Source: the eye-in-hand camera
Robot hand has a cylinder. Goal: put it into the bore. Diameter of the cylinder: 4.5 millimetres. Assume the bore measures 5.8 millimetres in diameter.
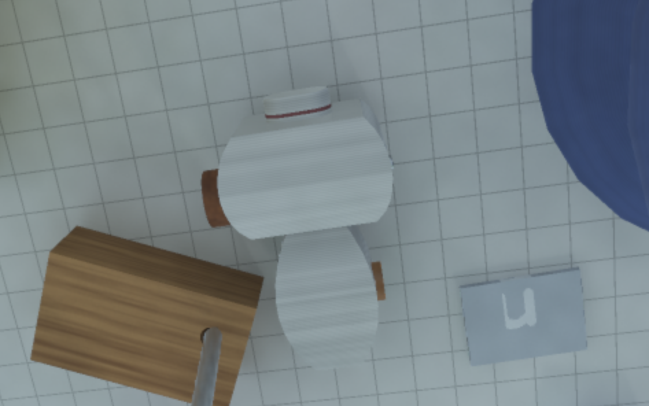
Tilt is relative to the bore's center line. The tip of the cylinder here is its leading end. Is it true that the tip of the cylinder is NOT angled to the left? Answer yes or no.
no

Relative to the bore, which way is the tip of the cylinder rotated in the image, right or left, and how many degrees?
Left, 5 degrees

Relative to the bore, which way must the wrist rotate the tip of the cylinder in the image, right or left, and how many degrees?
Right, 5 degrees

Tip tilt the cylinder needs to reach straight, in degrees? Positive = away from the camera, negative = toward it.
+4°

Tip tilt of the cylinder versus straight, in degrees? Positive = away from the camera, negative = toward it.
-4°

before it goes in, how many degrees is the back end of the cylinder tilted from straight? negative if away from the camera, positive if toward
-4°

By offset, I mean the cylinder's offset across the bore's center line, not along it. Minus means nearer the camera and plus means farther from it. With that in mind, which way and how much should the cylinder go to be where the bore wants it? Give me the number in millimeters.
+3.3 mm

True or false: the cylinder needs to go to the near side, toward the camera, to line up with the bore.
False
